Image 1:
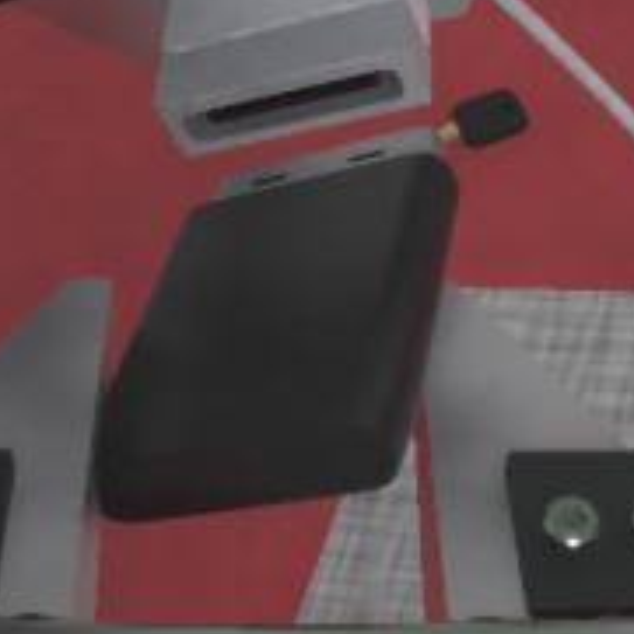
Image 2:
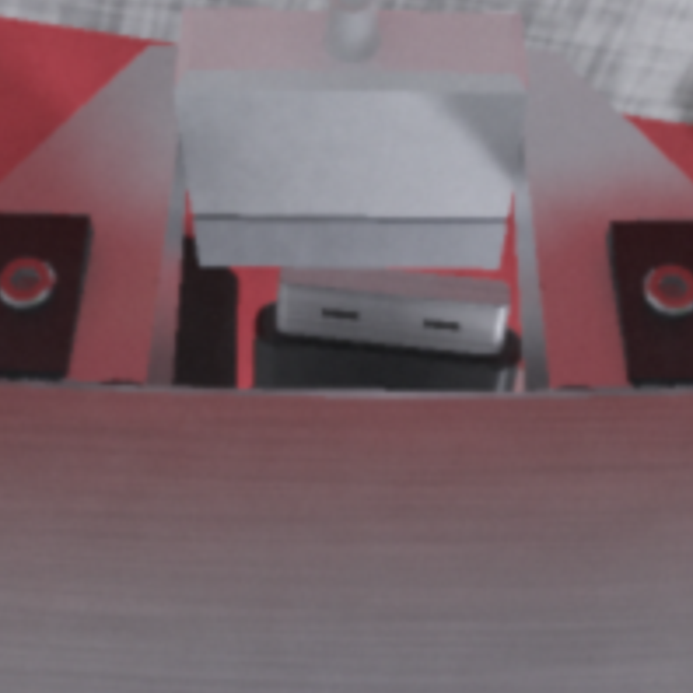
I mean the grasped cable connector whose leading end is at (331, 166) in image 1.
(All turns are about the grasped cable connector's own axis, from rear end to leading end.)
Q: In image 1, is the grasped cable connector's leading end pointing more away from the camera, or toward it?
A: Away

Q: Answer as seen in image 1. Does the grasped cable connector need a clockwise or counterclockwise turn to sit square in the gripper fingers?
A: Clockwise
